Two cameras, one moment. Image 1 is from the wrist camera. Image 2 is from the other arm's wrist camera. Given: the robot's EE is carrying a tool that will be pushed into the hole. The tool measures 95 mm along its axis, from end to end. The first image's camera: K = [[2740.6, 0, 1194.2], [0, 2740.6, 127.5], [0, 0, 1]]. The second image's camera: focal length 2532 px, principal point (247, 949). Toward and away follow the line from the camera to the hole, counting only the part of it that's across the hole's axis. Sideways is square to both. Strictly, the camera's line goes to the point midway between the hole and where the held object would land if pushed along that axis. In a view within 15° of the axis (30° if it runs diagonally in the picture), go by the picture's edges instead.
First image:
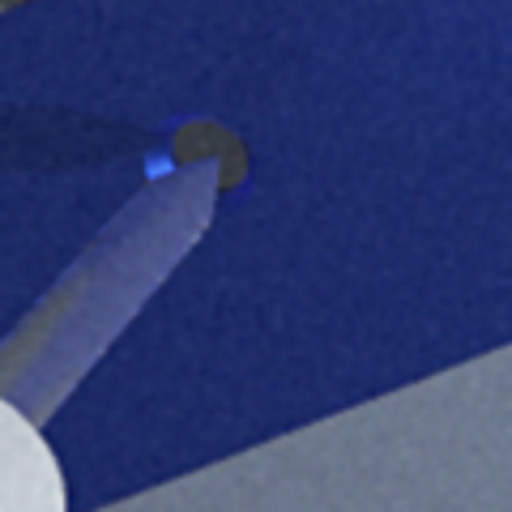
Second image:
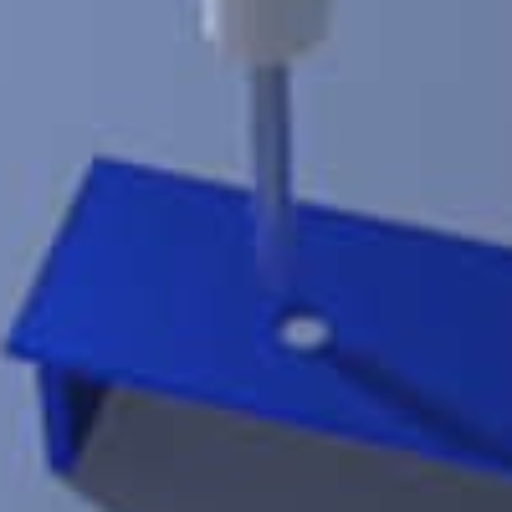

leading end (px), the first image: (214, 160)
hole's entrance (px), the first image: (201, 164)
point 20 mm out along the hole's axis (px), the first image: (53, 316)
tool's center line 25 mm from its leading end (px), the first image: (40, 361)
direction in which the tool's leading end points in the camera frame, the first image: [0.02, -0.40, 0.92]
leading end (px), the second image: (277, 299)
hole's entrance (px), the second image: (304, 322)
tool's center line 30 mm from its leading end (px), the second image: (269, 79)
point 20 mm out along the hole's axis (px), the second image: (306, 187)
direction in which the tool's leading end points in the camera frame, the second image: [0.04, 0.51, 0.86]
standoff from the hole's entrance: 3.3 mm
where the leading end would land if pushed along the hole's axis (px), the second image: (277, 320)
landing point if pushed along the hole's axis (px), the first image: (236, 137)
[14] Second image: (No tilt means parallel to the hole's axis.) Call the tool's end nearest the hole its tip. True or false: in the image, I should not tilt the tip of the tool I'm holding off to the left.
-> False
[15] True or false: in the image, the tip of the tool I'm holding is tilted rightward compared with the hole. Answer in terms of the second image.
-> True
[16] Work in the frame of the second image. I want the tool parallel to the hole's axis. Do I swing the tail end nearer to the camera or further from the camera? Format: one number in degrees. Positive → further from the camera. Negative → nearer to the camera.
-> -1
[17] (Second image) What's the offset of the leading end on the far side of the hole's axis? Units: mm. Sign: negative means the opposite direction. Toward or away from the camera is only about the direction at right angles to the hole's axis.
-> +0.2
